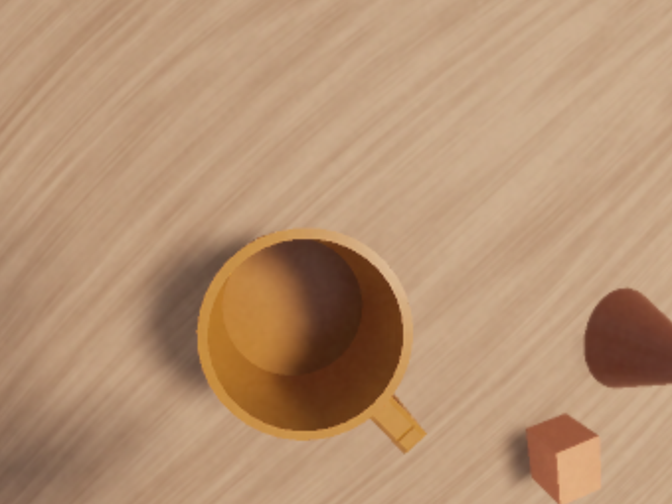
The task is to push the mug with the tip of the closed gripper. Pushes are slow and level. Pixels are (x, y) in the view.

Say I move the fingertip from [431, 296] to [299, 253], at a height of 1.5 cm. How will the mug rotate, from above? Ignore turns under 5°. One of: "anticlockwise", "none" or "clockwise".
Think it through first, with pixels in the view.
In the view, it goes mostly left.
The center of mass is at [307, 327]. Projected to the push's height, it's at [304, 320].
The push's line passes above the center of mass.
Pushing left, above the center of mass, turns it counterclockwise.
Answer: anticlockwise
